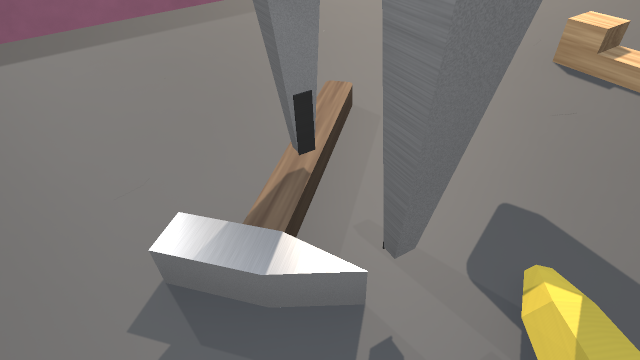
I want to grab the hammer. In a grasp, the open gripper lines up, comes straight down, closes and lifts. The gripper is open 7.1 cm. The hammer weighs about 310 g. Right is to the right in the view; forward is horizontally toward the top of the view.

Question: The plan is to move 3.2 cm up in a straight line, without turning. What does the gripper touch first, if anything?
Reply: Nothing
